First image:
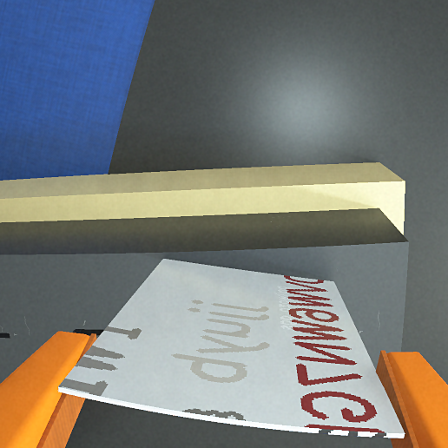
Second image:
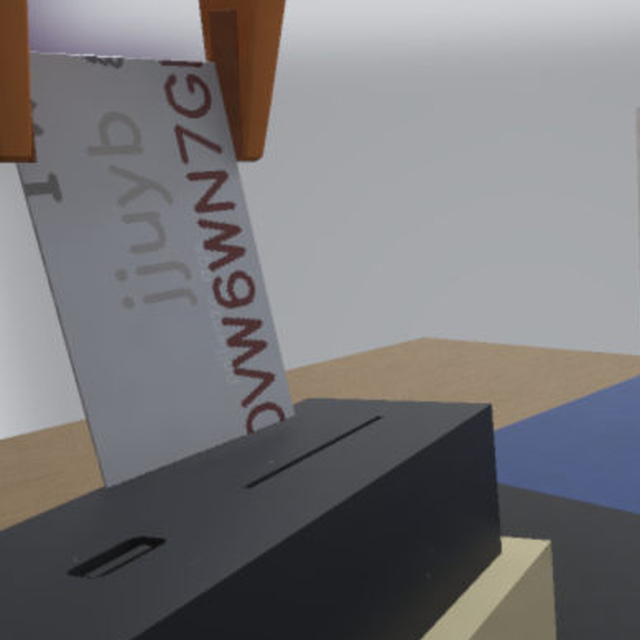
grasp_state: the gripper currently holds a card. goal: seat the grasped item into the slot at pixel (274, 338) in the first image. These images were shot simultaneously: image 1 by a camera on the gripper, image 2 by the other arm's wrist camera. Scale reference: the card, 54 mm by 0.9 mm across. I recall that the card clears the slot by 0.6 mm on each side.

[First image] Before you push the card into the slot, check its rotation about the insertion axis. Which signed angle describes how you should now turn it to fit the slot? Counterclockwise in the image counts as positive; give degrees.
+10°
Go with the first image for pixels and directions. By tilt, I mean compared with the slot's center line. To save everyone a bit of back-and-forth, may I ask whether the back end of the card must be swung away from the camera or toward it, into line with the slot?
Away
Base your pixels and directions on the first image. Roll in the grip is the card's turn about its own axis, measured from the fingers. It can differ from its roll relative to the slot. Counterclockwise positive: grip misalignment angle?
-4°
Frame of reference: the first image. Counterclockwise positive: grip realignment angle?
+4°
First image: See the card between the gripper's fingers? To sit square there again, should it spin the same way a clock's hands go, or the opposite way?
It should spin the opposite way to a clock's hands, by 4°.
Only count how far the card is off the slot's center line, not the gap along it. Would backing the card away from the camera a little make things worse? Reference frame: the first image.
No
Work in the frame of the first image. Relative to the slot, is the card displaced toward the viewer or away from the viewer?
Toward the viewer
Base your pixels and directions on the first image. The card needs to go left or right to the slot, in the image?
Right
